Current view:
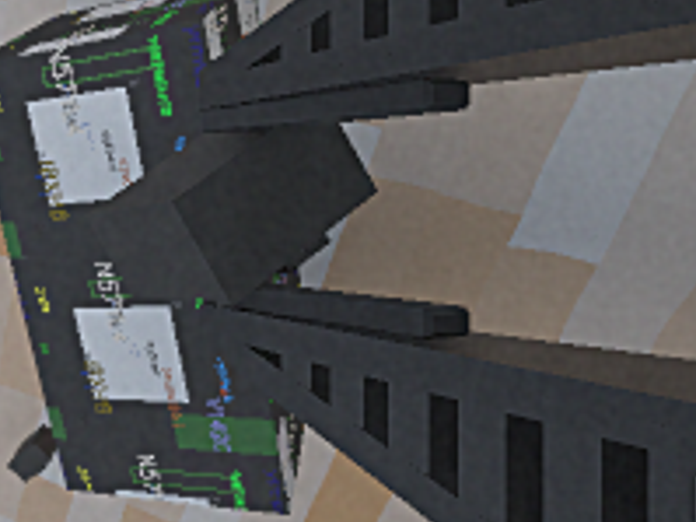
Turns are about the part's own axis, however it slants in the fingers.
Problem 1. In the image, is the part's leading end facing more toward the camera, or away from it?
Away
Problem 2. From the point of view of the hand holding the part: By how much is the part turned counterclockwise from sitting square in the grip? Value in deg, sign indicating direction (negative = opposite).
30.5
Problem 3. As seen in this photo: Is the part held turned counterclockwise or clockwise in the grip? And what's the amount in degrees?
Counterclockwise, 30.5 deg
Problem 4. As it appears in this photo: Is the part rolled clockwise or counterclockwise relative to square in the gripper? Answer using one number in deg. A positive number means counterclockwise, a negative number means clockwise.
30.5
